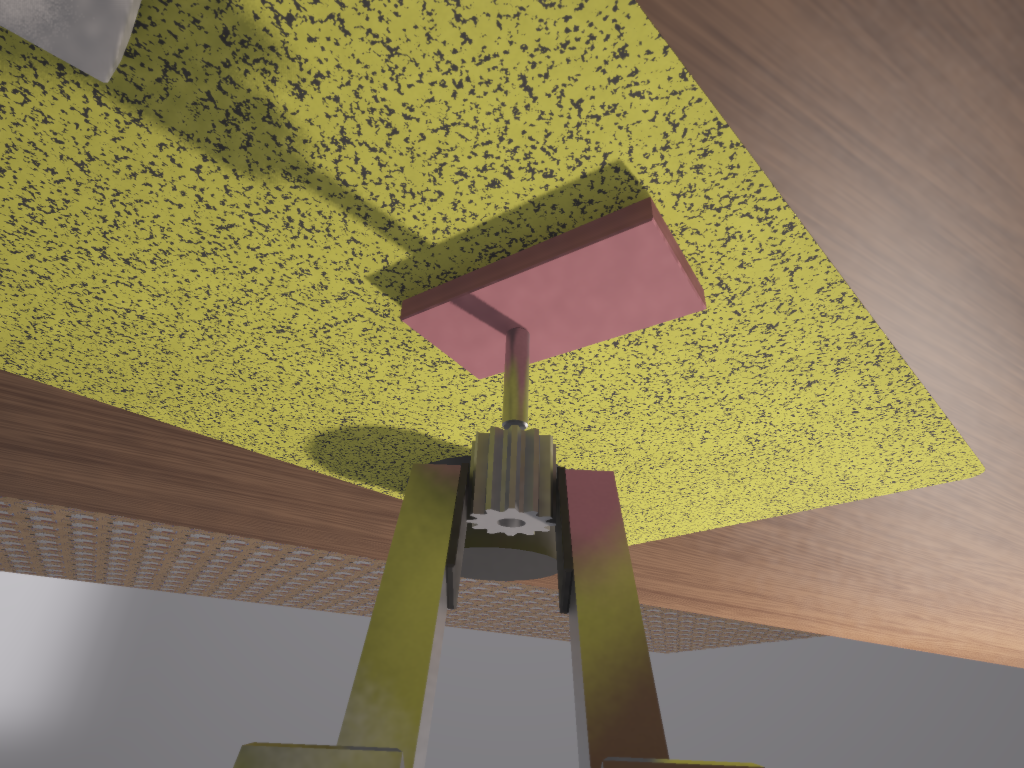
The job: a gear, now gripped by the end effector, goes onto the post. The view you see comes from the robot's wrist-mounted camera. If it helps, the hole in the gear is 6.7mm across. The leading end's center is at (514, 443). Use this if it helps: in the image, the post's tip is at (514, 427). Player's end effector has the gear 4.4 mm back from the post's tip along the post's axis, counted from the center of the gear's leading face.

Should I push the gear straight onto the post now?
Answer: Yes. It's lined up and straight, so guide it straight on.
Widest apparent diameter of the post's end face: 22 px
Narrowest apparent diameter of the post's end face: 10 px
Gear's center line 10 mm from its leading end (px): (512, 482)
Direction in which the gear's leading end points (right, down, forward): [0.04, -0.86, 0.50]
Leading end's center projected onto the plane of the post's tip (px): (514, 427)
